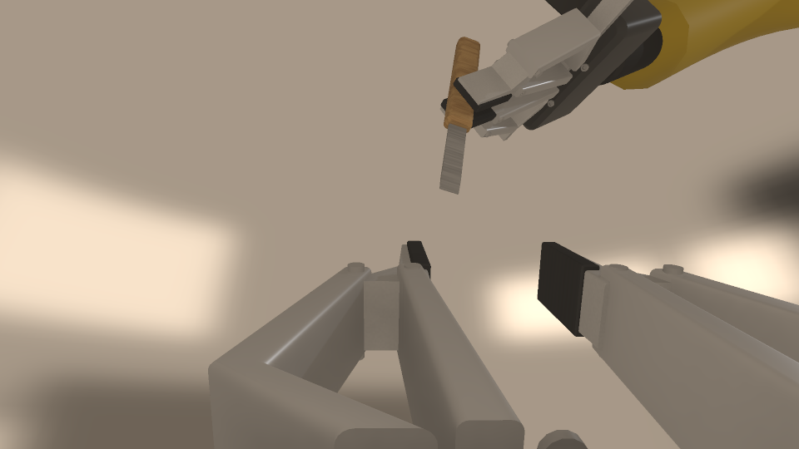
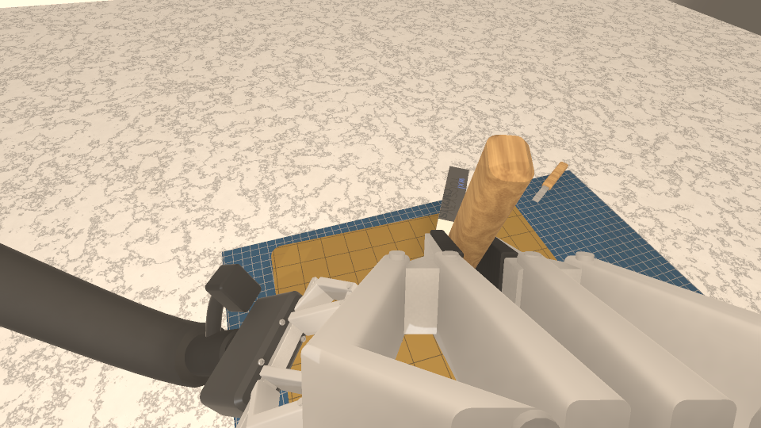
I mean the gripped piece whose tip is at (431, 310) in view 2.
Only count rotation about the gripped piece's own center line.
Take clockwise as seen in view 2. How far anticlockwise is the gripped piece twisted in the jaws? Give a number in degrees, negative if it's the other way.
-4.7

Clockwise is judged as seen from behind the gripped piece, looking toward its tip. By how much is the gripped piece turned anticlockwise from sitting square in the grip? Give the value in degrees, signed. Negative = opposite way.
-4.7

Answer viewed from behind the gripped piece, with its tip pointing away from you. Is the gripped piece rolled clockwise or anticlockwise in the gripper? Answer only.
Clockwise
